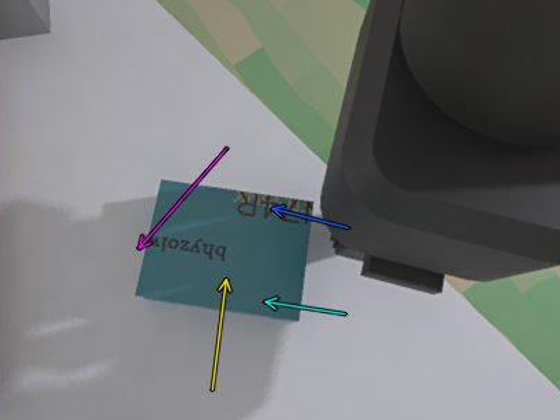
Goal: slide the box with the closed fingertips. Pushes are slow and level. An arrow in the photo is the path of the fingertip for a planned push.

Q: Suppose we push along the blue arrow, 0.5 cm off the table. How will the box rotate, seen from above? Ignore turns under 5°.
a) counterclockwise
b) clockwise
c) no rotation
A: a
